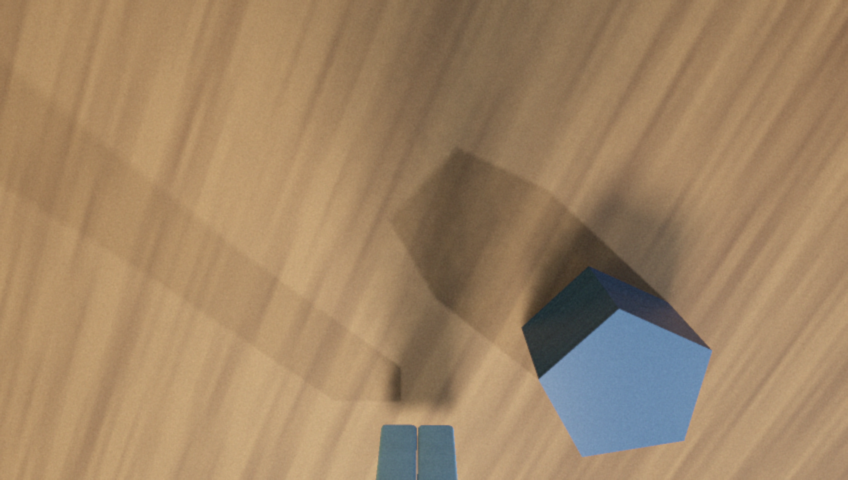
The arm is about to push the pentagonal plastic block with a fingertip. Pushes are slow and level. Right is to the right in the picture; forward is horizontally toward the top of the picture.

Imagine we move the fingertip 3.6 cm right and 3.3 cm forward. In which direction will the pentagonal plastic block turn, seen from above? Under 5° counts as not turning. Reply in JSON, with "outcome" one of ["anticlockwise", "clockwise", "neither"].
{"outcome": "clockwise"}

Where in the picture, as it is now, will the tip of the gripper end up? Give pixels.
(572, 321)

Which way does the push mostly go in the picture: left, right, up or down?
right

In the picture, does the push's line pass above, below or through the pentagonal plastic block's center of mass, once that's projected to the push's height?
Above it
